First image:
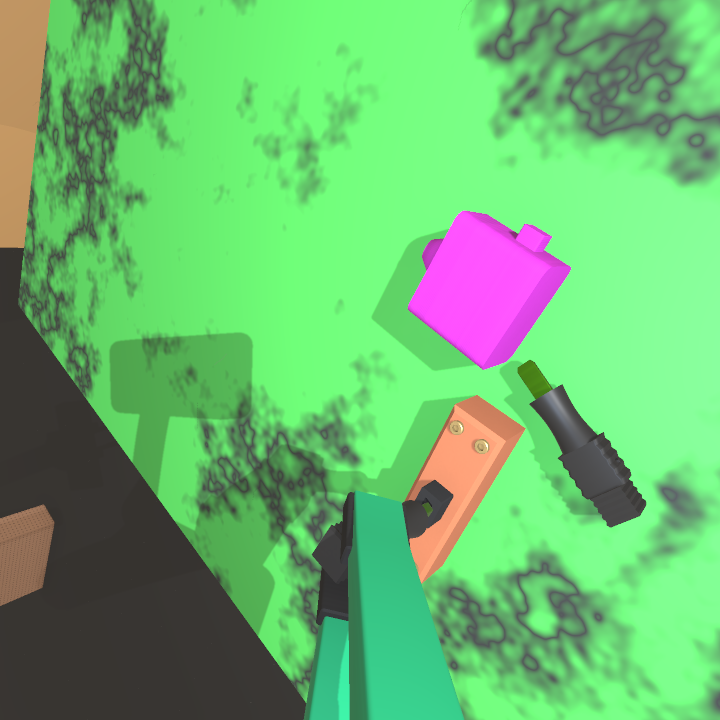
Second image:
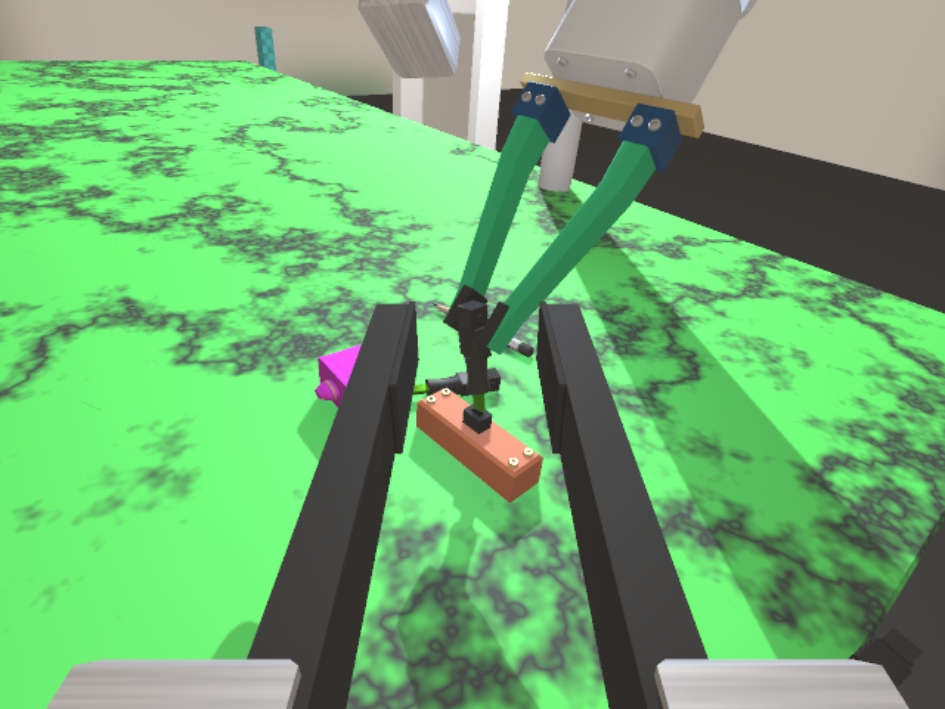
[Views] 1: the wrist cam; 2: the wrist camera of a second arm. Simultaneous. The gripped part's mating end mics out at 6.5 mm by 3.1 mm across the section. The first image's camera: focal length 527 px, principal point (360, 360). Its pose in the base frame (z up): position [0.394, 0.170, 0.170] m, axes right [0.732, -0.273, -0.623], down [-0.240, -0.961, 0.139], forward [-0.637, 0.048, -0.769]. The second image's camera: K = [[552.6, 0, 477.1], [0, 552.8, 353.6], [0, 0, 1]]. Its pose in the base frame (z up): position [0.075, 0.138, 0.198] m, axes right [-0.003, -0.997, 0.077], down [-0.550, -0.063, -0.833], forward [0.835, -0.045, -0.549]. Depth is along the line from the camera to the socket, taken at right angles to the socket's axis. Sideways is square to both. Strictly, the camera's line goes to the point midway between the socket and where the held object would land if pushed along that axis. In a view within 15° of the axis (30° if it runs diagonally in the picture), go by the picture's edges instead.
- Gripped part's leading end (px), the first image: (427, 511)
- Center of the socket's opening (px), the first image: (425, 507)
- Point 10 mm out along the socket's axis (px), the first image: (408, 518)
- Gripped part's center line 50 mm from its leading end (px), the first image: (342, 550)
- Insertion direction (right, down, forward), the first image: [0.62, -0.14, 0.77]
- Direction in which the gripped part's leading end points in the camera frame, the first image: [0.54, 0.04, 0.84]
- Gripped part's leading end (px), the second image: (480, 409)
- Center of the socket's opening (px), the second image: (477, 412)
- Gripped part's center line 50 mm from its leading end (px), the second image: (472, 314)
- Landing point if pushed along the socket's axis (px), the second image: (480, 410)
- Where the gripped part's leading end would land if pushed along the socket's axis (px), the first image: (428, 510)

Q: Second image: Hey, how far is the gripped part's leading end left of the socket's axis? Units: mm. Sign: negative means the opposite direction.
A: -1.0

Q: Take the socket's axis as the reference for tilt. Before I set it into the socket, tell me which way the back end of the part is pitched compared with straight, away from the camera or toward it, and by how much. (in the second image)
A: Away from the camera by 8°

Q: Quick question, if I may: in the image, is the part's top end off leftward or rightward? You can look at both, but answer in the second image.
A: It is off 9° leftward.

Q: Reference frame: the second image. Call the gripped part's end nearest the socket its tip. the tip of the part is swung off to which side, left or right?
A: right

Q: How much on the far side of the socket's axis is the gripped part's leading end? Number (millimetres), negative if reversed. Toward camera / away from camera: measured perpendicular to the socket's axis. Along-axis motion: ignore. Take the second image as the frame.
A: +1.1

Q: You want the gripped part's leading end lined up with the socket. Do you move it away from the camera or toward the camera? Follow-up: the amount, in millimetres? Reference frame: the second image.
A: Toward, 1.1 mm
